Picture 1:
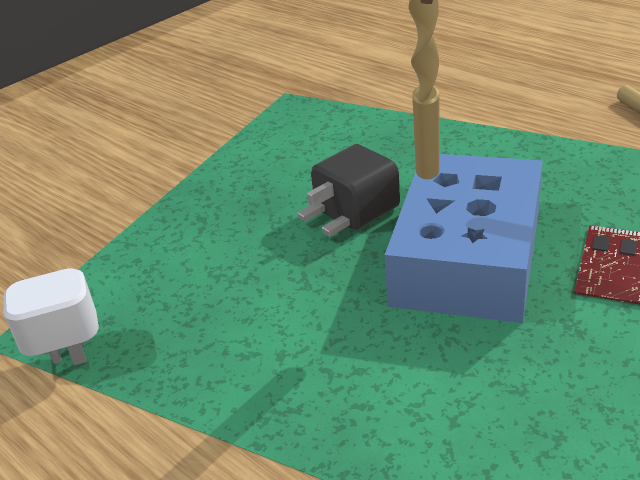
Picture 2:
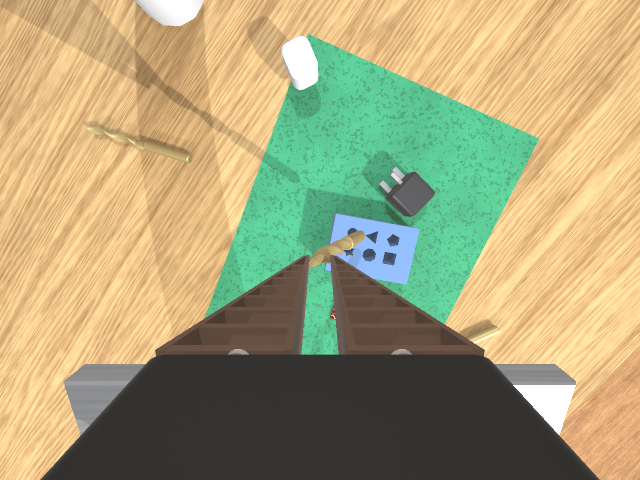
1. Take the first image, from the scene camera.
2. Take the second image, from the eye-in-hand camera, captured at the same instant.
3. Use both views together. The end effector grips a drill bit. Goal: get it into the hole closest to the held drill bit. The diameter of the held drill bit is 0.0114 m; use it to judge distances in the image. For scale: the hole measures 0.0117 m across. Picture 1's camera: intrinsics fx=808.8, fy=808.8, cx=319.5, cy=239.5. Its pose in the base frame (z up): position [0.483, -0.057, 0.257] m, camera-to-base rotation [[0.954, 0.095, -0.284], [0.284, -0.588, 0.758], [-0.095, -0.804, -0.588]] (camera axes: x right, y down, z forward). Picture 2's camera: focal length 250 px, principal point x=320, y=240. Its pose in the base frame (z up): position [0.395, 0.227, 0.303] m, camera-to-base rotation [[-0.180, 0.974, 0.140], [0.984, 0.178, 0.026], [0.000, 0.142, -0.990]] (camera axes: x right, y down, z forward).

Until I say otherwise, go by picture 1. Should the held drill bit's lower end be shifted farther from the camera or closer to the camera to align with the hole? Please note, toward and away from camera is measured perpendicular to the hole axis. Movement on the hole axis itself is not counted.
closer

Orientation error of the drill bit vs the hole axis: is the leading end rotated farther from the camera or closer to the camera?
farther

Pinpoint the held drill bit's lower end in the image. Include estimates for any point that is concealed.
x=427, y=171

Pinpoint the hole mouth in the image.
x=431, y=230

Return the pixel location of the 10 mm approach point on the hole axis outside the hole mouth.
x=430, y=214

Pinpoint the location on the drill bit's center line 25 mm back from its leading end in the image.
x=426, y=137

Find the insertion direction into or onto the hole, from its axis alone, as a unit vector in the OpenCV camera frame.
[0.09, 0.80, 0.59]

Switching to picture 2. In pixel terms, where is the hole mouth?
x=352, y=233

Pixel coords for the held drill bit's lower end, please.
x=360, y=235

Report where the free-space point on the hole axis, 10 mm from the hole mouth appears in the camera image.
x=353, y=234

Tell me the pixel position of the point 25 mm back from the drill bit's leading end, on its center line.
x=354, y=238

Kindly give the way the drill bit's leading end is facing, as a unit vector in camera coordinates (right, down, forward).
[0.35, -0.13, 0.93]

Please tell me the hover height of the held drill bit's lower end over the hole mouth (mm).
33

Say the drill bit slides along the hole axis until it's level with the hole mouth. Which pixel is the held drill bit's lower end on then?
x=355, y=232

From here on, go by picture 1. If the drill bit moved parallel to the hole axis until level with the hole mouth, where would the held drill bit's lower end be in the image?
x=428, y=227
